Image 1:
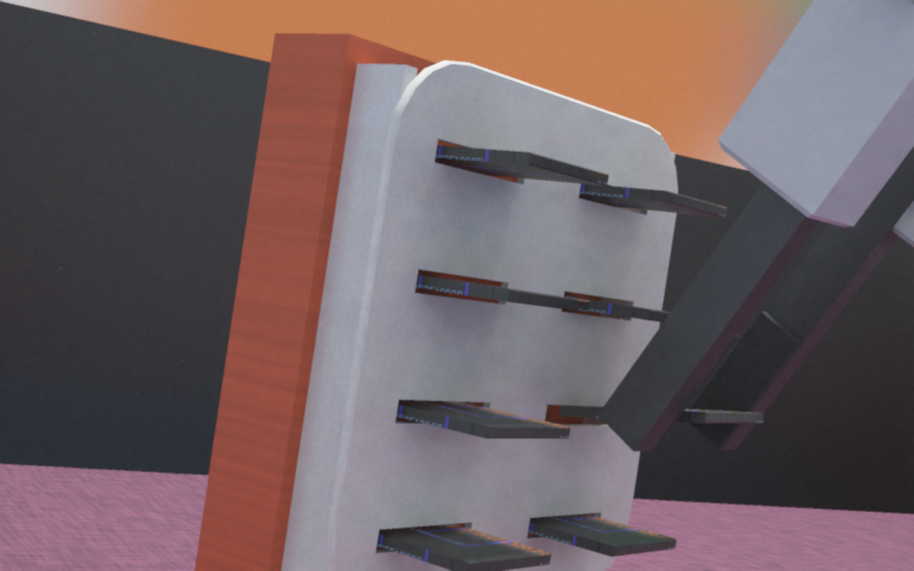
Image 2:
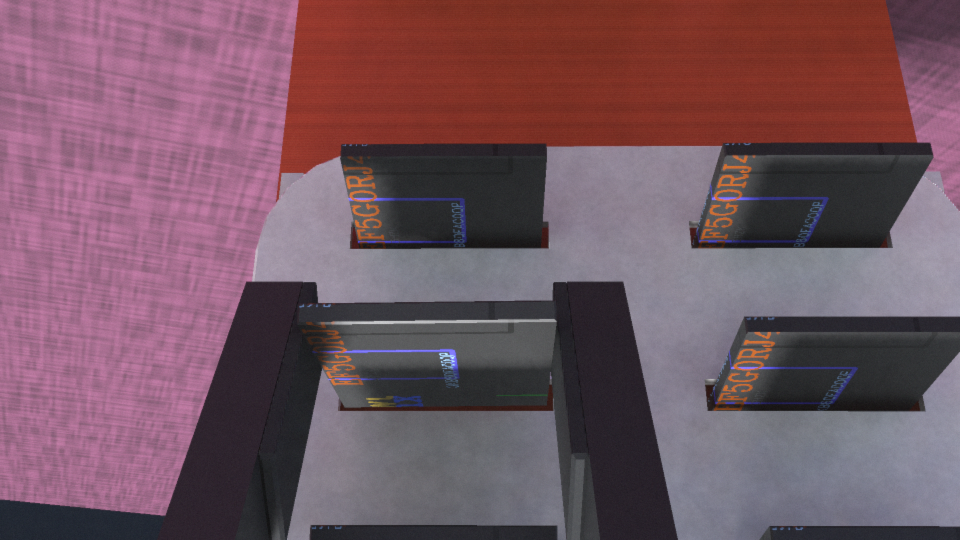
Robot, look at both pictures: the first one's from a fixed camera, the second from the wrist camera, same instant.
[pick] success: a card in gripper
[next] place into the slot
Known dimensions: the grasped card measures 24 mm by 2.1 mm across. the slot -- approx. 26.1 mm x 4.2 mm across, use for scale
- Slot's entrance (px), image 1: (582, 415)
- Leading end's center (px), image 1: (591, 411)
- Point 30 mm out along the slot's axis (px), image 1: (712, 444)
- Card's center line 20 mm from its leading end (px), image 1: (679, 415)
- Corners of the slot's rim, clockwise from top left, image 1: (547, 404), (617, 406), (614, 426), (544, 425)
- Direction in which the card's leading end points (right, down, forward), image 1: [-0.79, 0.02, 0.61]
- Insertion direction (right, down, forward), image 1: [-0.77, -0.12, 0.63]
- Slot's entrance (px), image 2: (446, 394)
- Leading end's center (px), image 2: (445, 398)
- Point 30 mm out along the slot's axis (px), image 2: (433, 276)
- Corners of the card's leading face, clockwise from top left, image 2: (345, 390), (546, 388), (546, 405), (344, 407)
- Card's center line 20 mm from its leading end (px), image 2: (434, 349)
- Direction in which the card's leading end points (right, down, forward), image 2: [0.03, 0.36, 0.93]
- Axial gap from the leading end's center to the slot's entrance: 2.2 mm
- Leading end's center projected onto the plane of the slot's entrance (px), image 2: (446, 405)
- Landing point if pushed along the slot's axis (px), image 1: (583, 409)
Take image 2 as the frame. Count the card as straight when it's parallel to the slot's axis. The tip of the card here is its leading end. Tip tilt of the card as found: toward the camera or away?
As found, the tip is tilted 8° away from the camera.
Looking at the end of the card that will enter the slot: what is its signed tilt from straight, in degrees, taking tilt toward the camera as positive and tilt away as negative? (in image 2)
-8°
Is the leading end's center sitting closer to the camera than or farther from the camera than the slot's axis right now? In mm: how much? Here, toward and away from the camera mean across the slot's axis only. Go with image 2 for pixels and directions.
1.3 mm closer
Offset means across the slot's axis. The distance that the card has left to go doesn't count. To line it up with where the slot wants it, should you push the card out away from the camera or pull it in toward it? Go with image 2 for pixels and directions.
Push out
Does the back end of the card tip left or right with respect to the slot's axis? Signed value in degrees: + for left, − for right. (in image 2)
2
